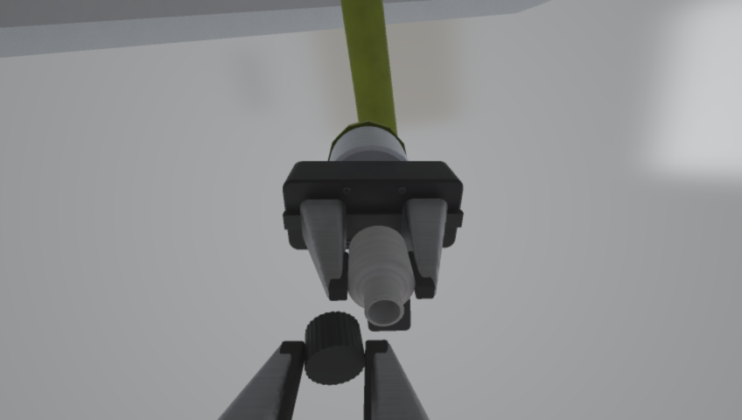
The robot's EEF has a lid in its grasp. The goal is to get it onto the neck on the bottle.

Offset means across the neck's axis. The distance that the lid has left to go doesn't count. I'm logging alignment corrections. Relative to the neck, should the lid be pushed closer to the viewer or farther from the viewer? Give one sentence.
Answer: It should be pushed closer to the viewer.
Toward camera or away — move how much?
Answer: 1.0 mm toward the camera.
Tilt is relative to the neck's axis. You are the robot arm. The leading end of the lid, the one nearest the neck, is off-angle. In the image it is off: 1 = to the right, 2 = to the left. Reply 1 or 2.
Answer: 2
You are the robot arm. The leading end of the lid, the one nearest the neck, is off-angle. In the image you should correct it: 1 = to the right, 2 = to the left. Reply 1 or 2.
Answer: 1
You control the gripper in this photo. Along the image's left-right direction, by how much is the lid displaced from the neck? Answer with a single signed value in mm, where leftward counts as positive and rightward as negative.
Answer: +20.2 mm
